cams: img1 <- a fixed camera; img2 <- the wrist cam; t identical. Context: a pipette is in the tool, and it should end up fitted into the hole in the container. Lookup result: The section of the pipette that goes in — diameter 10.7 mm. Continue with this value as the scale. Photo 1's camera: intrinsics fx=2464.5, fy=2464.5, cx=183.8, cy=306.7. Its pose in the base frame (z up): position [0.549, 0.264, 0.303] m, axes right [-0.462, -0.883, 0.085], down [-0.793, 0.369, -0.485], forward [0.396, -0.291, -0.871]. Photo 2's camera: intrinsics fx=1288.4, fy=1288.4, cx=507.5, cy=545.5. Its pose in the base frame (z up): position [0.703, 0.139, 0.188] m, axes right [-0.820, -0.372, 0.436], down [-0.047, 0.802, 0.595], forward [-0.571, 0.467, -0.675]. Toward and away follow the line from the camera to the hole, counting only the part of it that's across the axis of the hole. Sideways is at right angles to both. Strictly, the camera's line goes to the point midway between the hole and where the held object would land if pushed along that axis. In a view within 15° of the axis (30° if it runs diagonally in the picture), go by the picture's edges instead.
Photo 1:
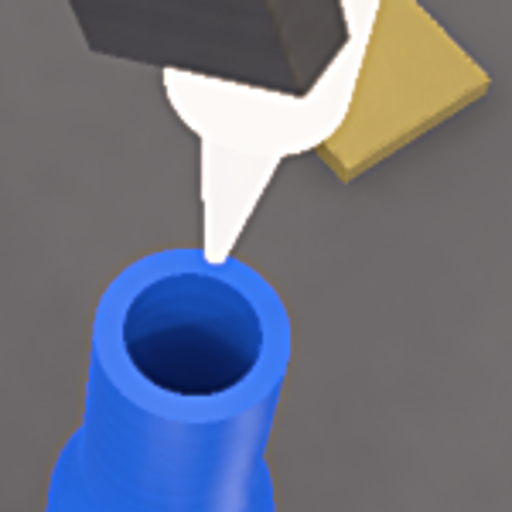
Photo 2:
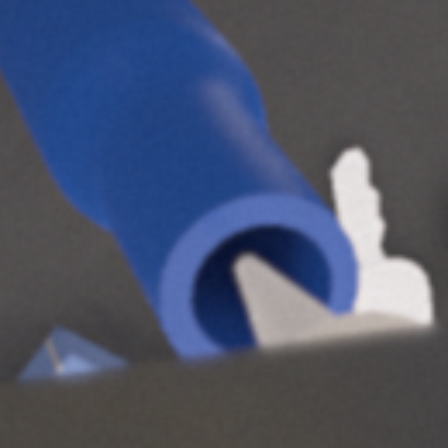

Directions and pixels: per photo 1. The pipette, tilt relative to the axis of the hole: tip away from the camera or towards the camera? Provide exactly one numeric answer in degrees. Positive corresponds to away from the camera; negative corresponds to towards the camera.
-4
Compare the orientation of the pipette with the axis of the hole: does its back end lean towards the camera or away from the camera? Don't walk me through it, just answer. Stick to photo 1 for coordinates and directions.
Away
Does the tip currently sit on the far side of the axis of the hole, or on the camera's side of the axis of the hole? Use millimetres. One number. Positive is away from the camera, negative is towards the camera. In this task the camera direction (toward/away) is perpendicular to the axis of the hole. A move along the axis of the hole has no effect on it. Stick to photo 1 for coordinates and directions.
6.8
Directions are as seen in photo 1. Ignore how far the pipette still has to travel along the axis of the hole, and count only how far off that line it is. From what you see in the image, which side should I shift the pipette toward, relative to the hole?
The left
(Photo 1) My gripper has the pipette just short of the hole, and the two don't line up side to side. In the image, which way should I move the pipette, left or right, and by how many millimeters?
Left, 0.8 mm
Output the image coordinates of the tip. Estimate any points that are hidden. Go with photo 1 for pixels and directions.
(215, 254)
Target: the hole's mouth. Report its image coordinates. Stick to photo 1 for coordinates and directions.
(192, 334)
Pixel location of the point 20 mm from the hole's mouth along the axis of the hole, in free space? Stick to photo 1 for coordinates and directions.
(210, 237)
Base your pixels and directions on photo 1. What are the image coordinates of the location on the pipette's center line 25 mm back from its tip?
(250, 112)
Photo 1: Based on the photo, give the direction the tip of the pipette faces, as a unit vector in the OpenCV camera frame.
[-0.12, 0.53, 0.84]
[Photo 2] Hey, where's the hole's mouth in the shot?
(263, 292)
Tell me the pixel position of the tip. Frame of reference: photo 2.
(247, 267)
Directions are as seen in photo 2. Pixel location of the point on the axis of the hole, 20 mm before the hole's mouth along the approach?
(331, 394)
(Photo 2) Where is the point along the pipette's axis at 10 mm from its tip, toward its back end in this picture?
(279, 310)
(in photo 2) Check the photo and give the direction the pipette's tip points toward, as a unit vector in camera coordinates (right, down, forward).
[-0.43, -0.54, 0.72]
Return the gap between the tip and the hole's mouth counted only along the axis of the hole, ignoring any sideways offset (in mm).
5.7 mm
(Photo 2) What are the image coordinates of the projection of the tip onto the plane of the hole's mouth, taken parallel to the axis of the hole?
(230, 241)
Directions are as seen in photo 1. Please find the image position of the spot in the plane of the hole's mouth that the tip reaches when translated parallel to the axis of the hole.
(210, 281)
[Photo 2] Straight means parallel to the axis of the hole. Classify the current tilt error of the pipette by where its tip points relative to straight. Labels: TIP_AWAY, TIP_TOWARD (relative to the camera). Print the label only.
TIP_AWAY
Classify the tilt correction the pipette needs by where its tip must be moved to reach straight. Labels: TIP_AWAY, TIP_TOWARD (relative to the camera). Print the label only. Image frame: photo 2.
TIP_TOWARD
